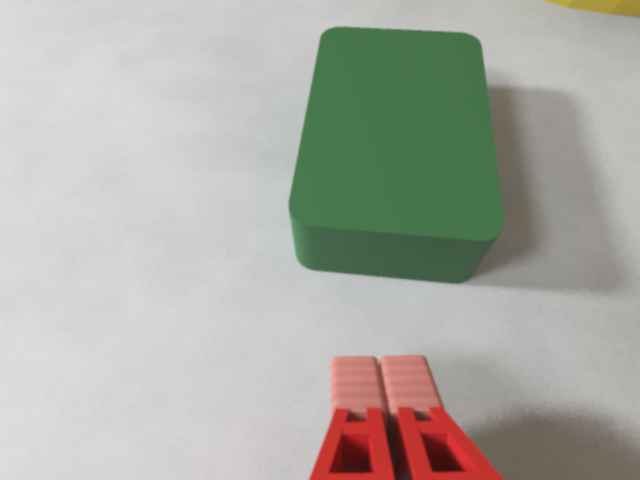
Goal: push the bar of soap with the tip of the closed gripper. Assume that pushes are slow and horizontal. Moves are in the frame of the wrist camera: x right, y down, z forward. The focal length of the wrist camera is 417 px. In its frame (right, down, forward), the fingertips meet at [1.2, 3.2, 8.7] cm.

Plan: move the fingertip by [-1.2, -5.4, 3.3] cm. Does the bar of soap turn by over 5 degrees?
Yes.

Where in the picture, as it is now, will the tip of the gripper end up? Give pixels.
[319, 164]

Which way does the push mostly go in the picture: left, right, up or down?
up

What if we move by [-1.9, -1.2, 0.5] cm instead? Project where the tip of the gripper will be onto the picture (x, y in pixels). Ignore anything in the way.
[288, 332]
